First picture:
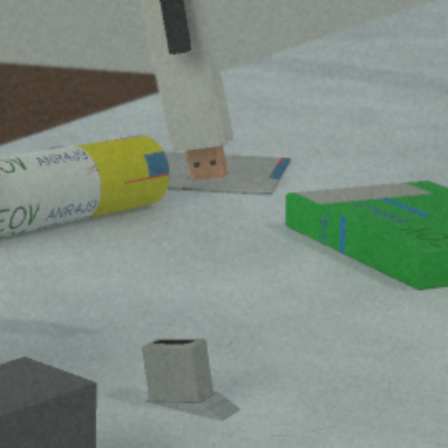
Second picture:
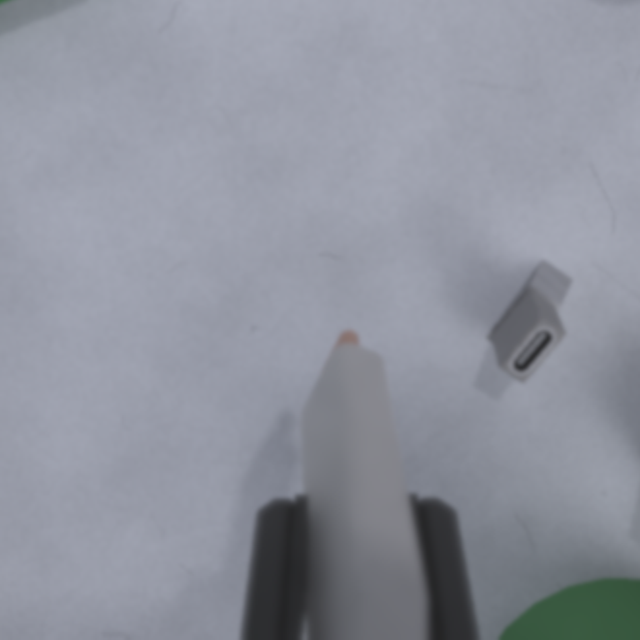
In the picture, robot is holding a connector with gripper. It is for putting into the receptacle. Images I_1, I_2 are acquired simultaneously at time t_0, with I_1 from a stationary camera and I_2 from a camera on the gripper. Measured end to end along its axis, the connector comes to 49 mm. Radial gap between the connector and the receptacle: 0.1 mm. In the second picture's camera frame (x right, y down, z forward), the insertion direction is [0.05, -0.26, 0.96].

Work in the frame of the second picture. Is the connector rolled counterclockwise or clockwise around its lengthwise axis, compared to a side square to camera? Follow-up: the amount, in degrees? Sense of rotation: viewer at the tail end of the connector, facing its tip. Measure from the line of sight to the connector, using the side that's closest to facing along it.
clockwise, 29°

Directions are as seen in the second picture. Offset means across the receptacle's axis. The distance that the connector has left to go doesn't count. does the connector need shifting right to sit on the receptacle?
yes

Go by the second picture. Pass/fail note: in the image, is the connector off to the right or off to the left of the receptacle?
Off to the left

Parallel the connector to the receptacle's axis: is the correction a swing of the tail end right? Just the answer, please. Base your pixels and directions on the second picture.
no

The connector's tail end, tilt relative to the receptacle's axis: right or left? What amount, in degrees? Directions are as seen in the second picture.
right, 5°

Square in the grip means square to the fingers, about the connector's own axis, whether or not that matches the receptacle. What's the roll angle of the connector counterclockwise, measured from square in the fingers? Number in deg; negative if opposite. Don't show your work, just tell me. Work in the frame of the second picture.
-25

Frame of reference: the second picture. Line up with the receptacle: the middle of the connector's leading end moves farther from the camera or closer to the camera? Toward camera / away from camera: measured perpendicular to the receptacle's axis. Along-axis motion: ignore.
farther

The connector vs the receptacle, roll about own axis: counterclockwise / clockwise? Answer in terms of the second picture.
counterclockwise

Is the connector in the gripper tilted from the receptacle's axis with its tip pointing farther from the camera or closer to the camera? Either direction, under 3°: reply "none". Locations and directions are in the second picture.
closer

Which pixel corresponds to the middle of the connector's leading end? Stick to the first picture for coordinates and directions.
(210,177)

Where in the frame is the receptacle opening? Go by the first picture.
(173,342)

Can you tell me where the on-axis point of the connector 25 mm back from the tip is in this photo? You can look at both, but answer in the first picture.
(185,60)

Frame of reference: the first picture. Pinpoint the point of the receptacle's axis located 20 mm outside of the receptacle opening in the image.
(158,235)

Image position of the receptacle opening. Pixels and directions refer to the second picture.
(532,351)

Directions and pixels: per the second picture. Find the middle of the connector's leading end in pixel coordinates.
(339,355)

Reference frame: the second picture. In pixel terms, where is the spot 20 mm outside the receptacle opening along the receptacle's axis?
(555,420)

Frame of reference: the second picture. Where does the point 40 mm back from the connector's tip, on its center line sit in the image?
(363,607)

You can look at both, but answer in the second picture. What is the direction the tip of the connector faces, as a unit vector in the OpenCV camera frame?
[-0.06, -0.33, 0.94]

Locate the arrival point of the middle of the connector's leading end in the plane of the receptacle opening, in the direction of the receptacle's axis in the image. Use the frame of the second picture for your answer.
(347,276)

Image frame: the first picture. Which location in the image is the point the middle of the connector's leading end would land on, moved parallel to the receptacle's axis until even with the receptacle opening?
(227,300)
